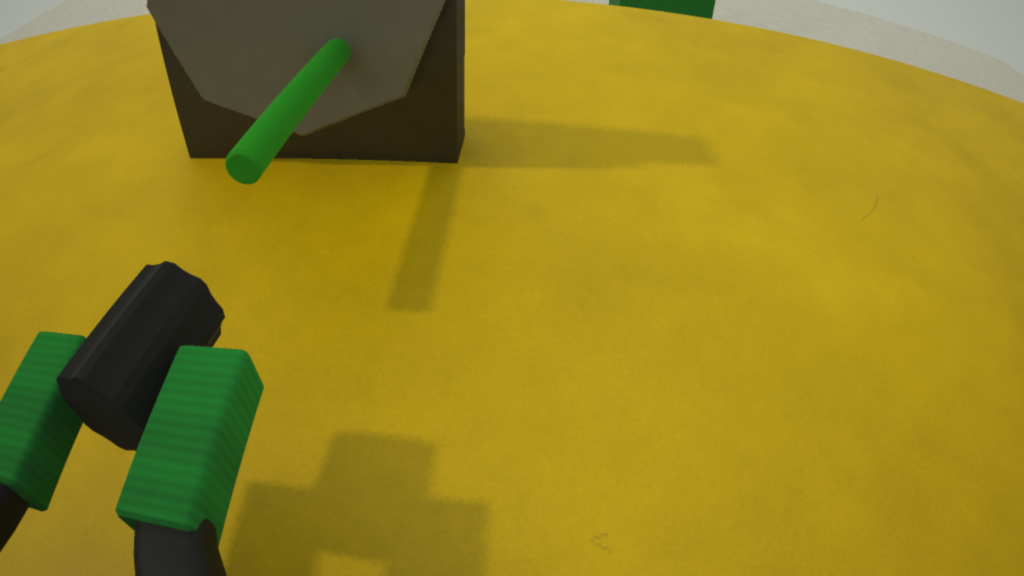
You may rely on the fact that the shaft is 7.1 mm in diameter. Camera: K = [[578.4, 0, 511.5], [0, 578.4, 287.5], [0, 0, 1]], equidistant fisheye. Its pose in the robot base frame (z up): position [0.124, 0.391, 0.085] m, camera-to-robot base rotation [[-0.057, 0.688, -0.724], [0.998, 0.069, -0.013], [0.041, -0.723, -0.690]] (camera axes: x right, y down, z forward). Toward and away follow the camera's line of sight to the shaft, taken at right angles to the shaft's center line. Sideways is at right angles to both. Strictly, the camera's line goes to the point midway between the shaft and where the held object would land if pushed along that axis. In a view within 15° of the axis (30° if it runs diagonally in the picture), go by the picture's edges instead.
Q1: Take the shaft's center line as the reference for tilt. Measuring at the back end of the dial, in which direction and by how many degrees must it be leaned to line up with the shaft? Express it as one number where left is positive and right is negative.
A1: -6°

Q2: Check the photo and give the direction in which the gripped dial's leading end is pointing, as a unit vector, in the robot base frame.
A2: [-0.99, 0.10, -0.04]

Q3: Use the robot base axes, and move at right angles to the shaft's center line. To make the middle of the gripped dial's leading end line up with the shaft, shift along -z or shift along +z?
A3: +z

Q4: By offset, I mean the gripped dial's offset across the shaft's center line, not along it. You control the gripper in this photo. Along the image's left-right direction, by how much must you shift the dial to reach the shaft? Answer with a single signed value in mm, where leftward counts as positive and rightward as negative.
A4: +3.7 mm

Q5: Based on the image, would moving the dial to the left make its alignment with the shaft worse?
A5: No

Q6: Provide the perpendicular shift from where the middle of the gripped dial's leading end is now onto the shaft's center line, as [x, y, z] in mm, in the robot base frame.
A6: [0.0, -3.0, 2.2]

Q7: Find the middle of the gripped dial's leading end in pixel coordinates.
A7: [182, 300]

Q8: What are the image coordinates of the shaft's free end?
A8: [241, 169]

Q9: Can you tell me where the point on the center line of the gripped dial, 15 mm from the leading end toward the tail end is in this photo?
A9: [125, 380]

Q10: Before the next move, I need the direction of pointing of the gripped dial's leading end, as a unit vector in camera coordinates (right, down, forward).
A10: [0.15, -0.65, 0.75]

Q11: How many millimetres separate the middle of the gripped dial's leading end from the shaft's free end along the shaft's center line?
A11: 29.6 mm

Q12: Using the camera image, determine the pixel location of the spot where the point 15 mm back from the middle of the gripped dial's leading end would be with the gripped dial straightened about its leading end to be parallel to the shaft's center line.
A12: [135, 385]

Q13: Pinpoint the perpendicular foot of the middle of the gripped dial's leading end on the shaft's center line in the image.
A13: [160, 287]

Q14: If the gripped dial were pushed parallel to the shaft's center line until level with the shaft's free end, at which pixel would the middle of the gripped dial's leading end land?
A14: [259, 179]
